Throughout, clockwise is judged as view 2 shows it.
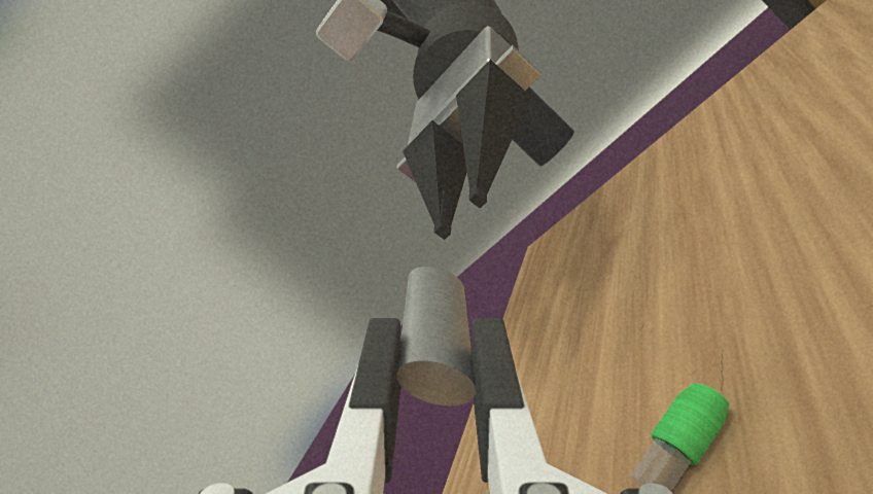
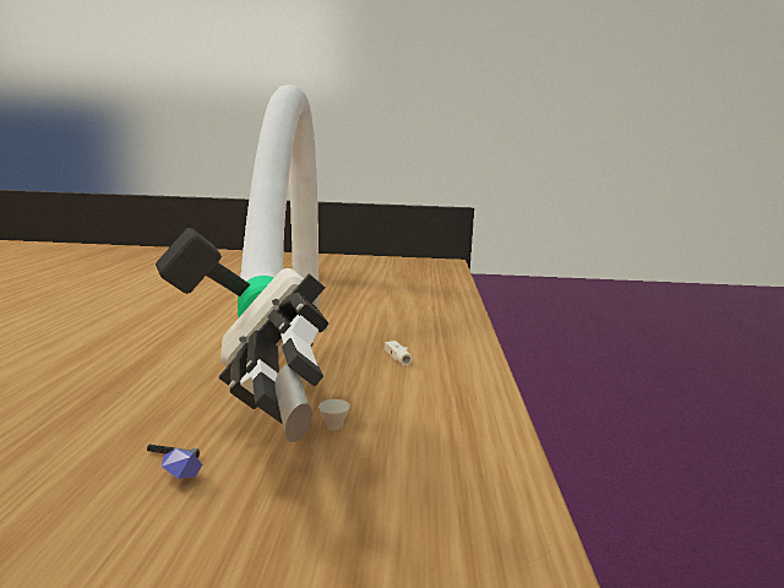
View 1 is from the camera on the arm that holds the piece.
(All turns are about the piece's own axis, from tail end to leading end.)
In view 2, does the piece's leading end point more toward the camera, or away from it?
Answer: Toward
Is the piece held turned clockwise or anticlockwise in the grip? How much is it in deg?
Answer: 19 degrees anticlockwise
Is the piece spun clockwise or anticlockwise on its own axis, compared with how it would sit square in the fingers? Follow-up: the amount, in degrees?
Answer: 19 degrees anticlockwise
